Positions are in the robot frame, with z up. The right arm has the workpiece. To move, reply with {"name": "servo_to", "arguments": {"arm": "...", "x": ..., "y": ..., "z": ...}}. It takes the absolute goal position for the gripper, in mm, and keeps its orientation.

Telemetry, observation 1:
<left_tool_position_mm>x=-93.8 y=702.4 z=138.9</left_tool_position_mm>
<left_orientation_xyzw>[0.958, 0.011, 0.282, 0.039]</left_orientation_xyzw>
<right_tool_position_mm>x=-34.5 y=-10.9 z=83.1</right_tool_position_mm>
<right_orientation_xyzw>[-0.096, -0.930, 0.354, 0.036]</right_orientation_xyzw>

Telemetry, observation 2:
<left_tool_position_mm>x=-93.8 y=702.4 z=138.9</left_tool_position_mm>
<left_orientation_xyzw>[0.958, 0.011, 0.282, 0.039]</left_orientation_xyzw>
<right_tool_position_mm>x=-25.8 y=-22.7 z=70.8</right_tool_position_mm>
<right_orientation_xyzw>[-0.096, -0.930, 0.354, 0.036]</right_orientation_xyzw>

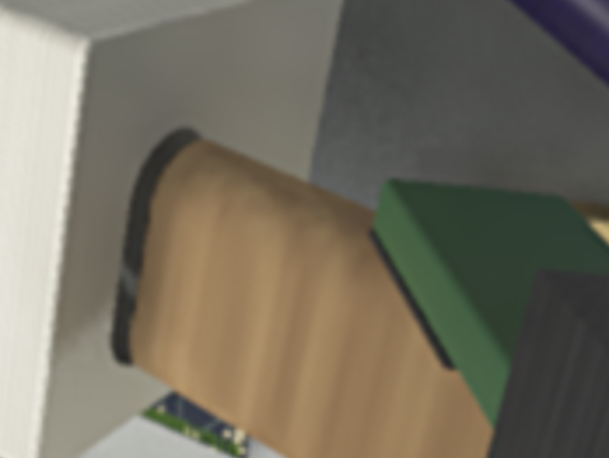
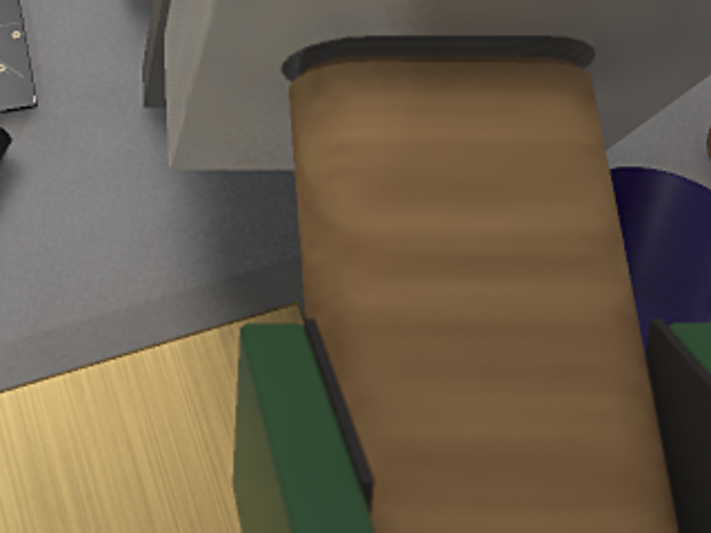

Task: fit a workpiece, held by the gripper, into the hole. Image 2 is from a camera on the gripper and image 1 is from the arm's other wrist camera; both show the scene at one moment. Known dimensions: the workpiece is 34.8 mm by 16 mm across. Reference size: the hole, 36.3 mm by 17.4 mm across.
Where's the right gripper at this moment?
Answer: x=-25.8 y=-22.7 z=70.8
